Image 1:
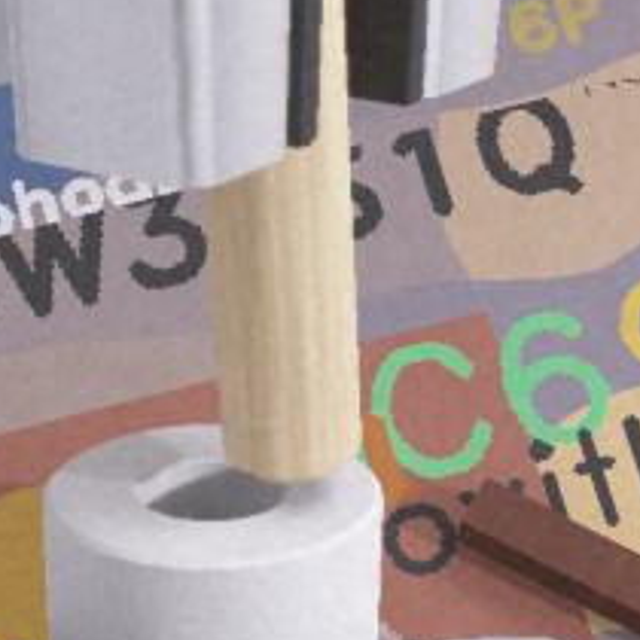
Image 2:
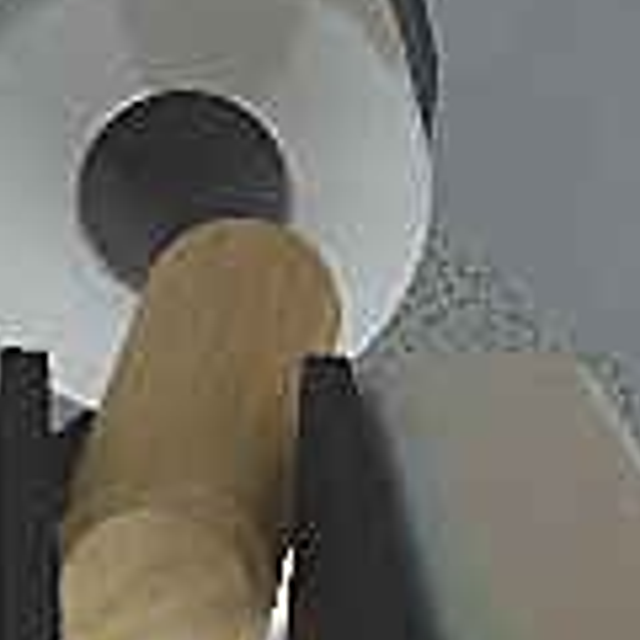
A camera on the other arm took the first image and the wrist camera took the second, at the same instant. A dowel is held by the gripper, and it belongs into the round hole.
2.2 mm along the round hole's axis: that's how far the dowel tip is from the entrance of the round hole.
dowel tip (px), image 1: [292, 456]
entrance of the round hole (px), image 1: [212, 488]
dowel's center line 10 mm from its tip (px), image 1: [284, 313]
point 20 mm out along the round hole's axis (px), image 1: [210, 181]
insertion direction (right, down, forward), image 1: [0.02, 0.86, 0.51]
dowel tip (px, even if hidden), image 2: [243, 307]
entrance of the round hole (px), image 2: [183, 195]
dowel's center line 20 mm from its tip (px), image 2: [194, 468]
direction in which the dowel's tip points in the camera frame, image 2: [0.14, -0.36, 0.92]
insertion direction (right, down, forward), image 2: [0.01, -0.37, 0.93]
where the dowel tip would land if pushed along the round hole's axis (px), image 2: [242, 290]
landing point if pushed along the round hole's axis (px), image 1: [292, 488]
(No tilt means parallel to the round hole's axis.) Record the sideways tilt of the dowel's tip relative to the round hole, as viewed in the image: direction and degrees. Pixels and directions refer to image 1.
Right, 4°
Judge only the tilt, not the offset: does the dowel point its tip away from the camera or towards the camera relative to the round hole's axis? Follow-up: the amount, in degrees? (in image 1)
6° away
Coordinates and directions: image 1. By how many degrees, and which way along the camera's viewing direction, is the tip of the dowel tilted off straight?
6° away from the camera
